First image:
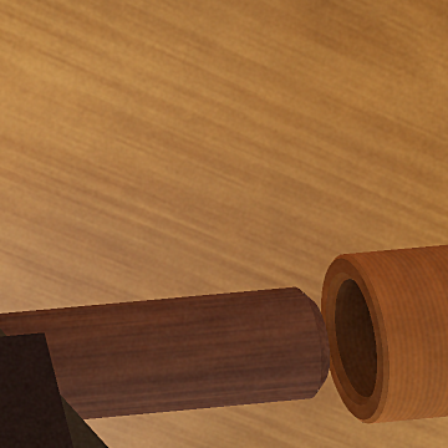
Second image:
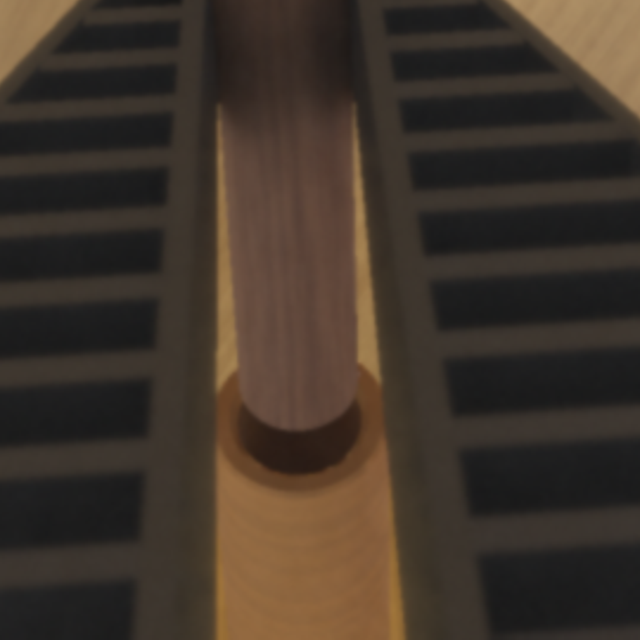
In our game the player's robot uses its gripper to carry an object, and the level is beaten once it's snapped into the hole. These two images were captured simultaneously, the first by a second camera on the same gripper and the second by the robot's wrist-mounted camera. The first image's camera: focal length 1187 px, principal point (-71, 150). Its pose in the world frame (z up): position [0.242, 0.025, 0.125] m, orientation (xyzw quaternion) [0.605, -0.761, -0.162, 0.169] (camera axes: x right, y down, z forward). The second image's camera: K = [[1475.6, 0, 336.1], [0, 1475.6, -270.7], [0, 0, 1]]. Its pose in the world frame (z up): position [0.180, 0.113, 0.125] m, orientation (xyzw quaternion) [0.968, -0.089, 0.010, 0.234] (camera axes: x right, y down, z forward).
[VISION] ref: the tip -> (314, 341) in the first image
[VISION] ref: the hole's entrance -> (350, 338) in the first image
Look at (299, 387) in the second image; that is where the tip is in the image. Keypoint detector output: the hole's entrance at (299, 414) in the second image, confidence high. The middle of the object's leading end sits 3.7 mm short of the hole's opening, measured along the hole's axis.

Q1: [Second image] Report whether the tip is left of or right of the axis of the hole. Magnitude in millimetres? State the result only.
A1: right, 0.1 mm
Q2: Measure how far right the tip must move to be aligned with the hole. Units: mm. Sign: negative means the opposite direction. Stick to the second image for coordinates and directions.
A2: -0.1
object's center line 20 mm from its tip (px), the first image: (117, 359)
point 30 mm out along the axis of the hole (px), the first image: (55, 365)
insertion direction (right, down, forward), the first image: [1.00, -0.09, 0.03]
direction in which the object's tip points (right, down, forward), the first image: [1.00, -0.09, 0.02]
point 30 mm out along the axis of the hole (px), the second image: (288, 176)
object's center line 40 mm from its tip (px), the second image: (283, 49)
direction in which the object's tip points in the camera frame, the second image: [0.02, 0.89, 0.45]
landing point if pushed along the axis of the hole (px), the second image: (300, 414)
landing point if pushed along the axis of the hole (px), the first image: (350, 337)
